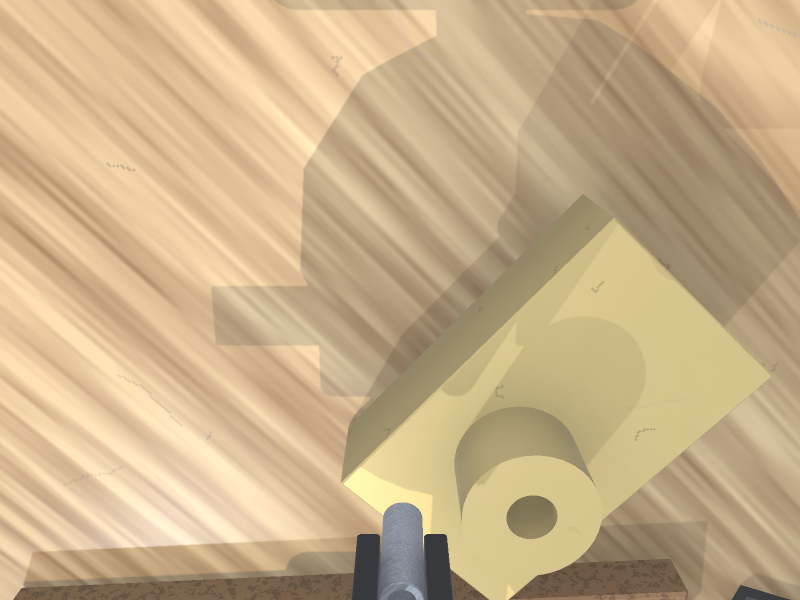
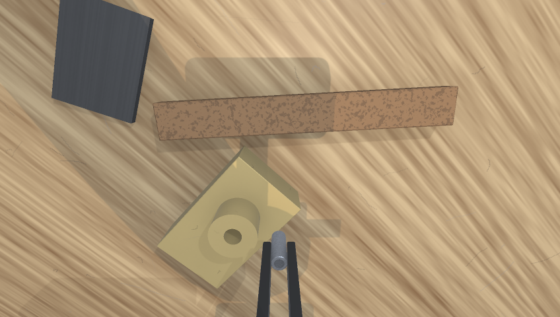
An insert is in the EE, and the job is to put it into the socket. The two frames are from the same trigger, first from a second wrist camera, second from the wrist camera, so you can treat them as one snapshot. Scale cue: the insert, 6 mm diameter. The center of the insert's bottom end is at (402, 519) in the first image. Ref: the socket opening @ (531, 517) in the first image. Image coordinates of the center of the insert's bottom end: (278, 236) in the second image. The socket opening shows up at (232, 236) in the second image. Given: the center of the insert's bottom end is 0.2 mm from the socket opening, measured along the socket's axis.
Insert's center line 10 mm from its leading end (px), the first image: (402, 563)
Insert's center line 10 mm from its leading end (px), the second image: (278, 251)
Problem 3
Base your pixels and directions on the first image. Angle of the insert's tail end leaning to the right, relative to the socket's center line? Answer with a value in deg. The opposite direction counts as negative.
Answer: -1
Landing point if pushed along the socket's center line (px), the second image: (278, 236)
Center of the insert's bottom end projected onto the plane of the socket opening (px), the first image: (402, 518)
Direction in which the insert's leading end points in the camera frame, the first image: [0.01, -0.33, 0.94]
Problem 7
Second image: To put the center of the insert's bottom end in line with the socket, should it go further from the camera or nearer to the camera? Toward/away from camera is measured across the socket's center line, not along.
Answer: Further
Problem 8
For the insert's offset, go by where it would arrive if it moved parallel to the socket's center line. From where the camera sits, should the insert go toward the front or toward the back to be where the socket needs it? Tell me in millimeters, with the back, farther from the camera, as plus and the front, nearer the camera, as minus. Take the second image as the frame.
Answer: +3.0 mm
